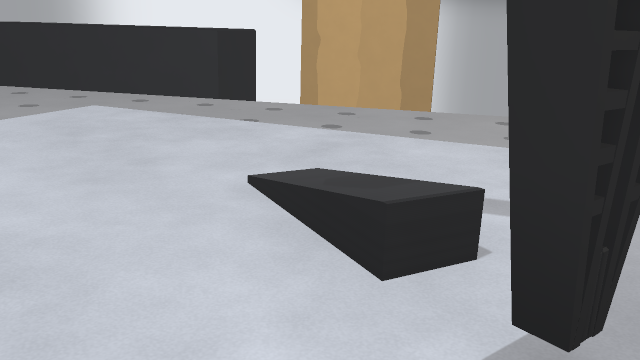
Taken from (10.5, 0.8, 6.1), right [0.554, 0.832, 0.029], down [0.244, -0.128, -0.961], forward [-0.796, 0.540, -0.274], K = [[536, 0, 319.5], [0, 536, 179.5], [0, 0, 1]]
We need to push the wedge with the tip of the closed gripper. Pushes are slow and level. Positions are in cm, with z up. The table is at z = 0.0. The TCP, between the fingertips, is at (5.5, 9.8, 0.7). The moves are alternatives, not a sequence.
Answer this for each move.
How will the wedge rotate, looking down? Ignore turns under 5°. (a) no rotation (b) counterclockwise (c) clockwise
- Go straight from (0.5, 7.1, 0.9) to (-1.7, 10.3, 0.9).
b
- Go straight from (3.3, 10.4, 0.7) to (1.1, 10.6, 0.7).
a
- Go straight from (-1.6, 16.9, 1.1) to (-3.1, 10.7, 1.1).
b
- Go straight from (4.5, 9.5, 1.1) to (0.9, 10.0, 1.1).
a
